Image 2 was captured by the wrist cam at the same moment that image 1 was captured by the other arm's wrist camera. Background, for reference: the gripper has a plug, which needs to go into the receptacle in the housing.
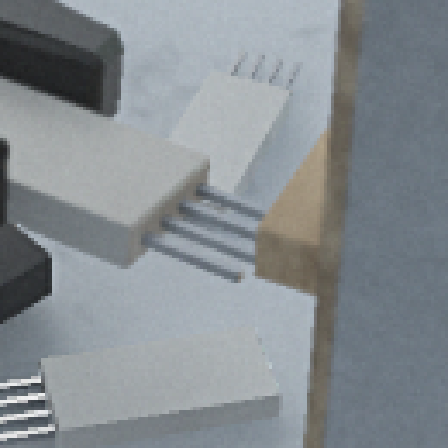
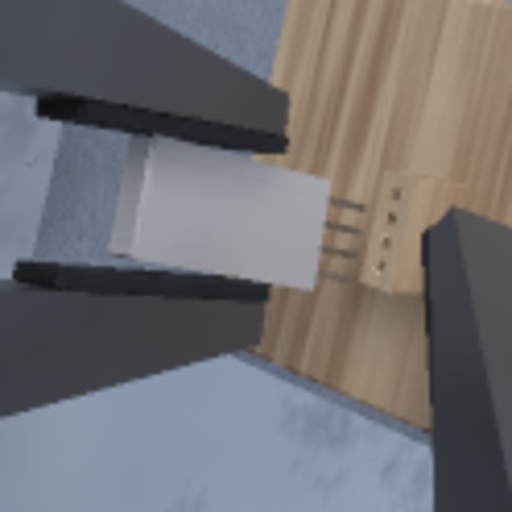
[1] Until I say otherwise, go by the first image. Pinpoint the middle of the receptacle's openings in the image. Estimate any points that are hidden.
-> (292, 199)
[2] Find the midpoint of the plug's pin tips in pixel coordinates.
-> (266, 249)
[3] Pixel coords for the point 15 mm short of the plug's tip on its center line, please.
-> (79, 177)
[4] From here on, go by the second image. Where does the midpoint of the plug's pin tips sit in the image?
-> (356, 244)
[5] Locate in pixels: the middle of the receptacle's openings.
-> (387, 230)
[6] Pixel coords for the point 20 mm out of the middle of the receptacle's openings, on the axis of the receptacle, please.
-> (255, 214)
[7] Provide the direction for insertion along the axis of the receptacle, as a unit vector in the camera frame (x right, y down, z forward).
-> [0.69, 0.16, 0.70]
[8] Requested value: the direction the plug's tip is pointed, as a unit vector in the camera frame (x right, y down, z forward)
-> [0.68, 0.22, 0.70]
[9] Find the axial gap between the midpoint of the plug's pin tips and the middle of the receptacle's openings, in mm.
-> 0.7
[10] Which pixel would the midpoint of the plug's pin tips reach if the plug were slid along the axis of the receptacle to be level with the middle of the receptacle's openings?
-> (361, 244)
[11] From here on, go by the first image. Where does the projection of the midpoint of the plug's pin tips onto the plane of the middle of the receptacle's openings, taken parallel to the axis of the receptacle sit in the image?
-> (276, 253)
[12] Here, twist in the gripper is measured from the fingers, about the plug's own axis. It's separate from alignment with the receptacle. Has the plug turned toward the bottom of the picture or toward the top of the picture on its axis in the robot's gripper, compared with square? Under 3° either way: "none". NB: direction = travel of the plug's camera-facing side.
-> none
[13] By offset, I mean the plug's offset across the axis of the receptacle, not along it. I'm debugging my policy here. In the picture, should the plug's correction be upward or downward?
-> Upward
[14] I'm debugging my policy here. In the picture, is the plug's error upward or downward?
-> Downward
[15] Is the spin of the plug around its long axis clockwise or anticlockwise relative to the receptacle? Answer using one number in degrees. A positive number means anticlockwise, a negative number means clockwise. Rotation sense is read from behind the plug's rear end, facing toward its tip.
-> 9
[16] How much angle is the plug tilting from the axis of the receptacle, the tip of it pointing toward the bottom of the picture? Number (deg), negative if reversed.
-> 3
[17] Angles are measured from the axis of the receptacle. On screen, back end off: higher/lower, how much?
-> Higher, 3°
